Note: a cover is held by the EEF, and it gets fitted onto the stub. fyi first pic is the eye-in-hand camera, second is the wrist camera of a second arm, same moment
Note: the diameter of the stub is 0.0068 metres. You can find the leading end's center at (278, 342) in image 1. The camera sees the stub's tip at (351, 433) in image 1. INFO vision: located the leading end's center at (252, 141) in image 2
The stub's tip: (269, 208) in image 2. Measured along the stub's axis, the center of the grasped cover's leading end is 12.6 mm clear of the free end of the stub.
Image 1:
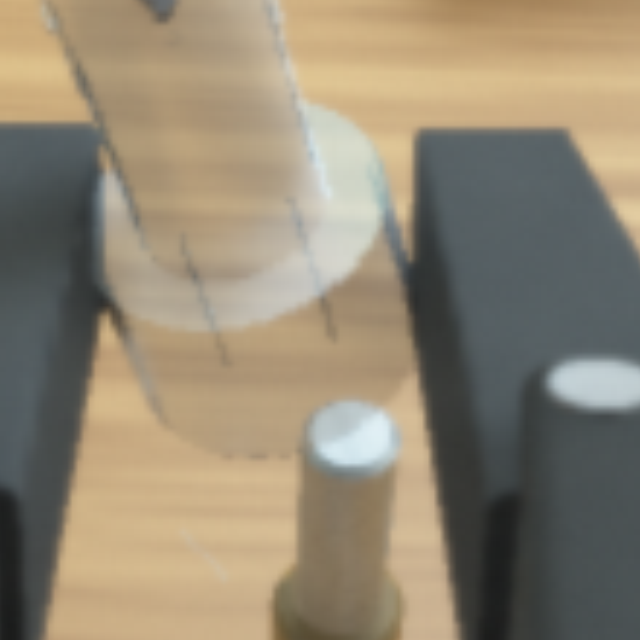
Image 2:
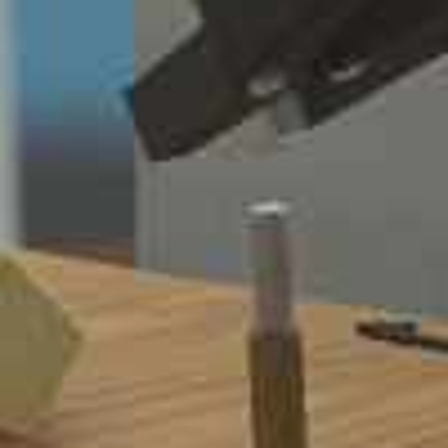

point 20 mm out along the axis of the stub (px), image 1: (365, 240)
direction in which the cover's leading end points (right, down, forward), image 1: [0.23, 0.79, 0.58]
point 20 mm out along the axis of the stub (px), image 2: (263, 92)
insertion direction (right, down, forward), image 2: [0.08, 0.95, 0.31]
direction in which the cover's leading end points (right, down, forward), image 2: [0.26, 0.87, 0.43]
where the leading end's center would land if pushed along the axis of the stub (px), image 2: (256, 215)
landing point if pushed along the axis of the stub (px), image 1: (275, 458)

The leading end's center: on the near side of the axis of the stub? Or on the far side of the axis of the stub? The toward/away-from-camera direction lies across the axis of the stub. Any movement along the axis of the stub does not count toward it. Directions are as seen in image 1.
near side

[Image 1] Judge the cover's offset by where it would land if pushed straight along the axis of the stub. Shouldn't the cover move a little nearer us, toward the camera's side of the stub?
No

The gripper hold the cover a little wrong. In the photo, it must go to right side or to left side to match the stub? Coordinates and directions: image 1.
Right side

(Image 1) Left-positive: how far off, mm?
5.0 mm

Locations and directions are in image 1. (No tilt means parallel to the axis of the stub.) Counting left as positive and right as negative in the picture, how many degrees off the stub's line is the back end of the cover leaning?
13°

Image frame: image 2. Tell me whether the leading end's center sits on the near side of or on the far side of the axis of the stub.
near side

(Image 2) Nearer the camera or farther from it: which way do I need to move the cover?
Farther from it.
